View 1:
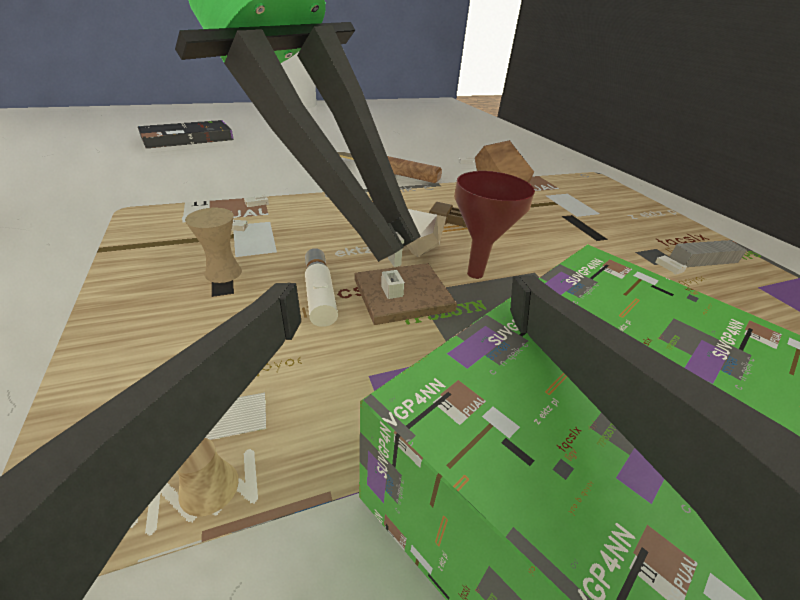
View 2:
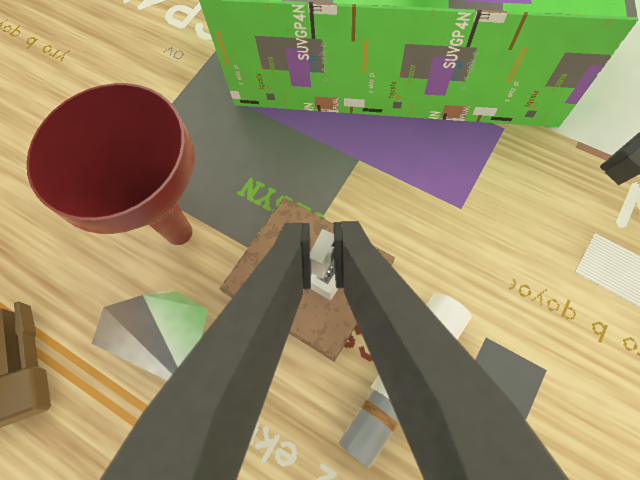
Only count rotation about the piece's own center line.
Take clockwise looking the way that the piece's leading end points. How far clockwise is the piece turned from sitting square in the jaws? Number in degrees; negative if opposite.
27.6
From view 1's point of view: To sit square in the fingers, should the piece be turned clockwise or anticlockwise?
anticlockwise
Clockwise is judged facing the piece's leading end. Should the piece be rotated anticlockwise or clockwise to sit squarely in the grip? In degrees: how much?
27.6° clockwise
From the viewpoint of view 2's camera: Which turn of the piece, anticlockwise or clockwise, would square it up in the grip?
anticlockwise
